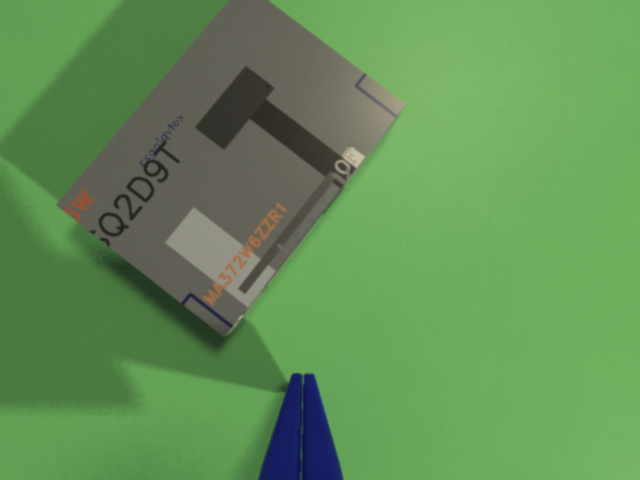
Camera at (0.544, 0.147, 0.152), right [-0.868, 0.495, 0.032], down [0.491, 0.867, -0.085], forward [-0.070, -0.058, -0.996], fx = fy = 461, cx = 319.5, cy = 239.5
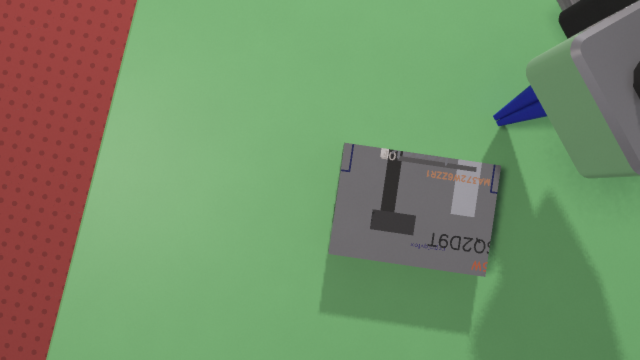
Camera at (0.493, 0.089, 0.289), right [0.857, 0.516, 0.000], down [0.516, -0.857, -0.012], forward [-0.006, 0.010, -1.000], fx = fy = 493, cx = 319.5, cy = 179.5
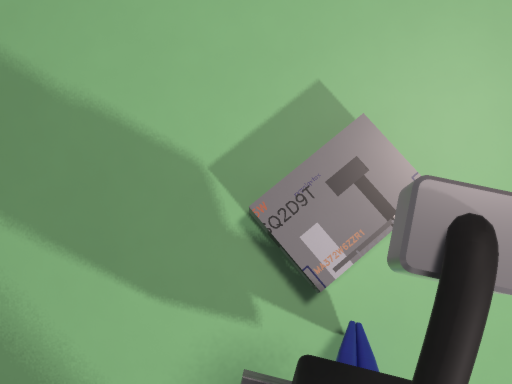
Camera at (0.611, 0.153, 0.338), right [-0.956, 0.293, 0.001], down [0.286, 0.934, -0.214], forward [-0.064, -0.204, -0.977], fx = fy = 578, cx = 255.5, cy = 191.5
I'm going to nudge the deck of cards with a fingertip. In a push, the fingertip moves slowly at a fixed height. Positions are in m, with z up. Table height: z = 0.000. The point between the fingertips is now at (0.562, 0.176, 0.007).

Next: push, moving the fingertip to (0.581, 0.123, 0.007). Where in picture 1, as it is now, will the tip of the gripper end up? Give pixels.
(164, 271)

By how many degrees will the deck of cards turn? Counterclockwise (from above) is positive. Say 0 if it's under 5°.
-27

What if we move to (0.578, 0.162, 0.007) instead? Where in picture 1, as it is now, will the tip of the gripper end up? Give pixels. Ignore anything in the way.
(232, 376)
